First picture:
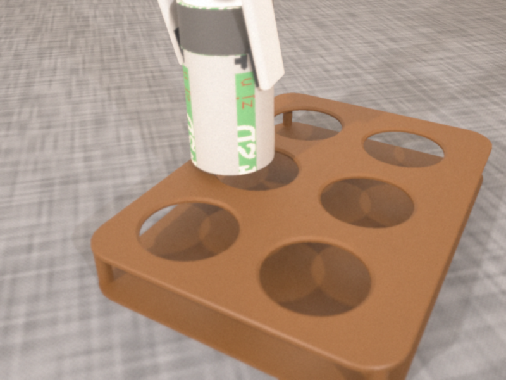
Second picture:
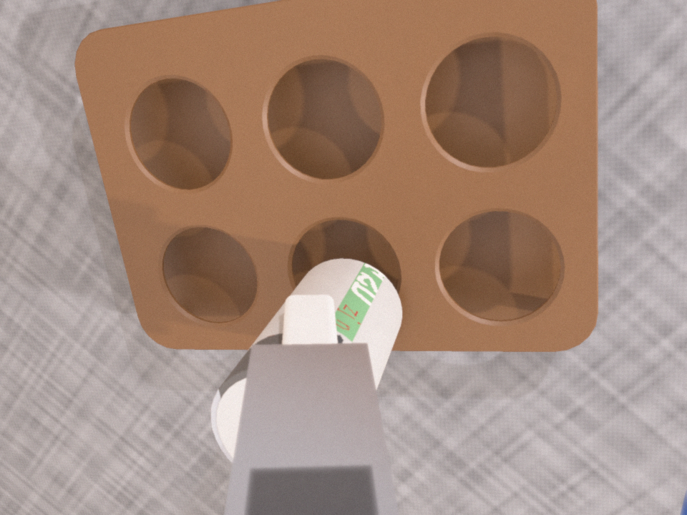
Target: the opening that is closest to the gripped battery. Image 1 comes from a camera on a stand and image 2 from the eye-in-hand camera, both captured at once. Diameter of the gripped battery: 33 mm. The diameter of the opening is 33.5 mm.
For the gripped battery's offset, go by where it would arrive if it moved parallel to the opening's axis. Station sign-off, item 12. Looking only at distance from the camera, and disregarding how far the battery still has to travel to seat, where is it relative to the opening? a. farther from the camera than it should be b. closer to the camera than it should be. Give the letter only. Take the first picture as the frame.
a
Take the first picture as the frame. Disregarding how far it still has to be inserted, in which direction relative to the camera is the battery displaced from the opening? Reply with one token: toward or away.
away
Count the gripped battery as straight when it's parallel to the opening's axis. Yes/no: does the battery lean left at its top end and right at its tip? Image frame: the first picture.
yes
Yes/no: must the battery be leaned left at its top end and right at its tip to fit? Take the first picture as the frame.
no
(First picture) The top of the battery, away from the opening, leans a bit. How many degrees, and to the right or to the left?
2° to the left
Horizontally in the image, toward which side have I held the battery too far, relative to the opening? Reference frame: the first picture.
The left.
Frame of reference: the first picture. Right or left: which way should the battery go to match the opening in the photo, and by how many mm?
Right, 9 mm
